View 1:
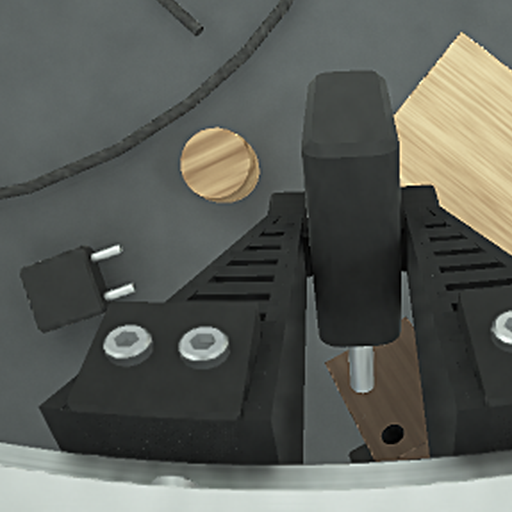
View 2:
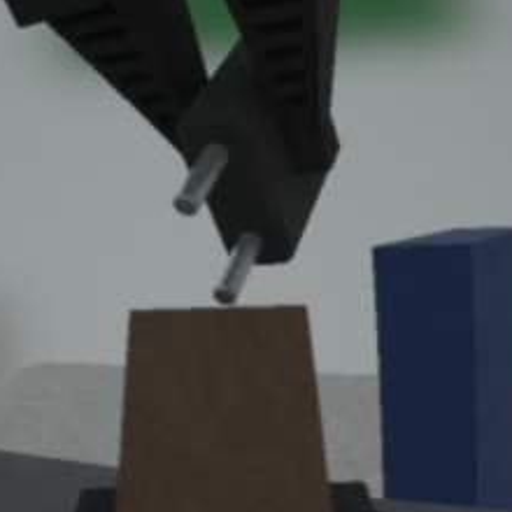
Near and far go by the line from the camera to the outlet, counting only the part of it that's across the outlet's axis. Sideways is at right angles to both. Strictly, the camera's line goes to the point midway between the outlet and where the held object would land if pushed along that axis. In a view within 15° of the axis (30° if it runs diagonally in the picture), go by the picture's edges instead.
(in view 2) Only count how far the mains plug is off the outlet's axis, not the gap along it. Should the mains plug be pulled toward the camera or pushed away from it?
pushed
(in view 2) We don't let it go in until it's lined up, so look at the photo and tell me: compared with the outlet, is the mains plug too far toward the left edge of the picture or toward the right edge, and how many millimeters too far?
Toward the right edge, 3 mm
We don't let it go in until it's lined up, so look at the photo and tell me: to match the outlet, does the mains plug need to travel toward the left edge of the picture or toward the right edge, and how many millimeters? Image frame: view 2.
Toward the left edge, 3 mm
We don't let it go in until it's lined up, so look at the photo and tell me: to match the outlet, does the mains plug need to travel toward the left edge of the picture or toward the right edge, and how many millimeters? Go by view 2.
Toward the left edge, 3 mm
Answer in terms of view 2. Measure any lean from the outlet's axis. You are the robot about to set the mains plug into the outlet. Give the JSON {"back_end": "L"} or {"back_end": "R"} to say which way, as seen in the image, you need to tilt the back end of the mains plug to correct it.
{"back_end": "L"}
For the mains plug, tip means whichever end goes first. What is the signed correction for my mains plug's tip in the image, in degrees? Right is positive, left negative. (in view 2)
20°
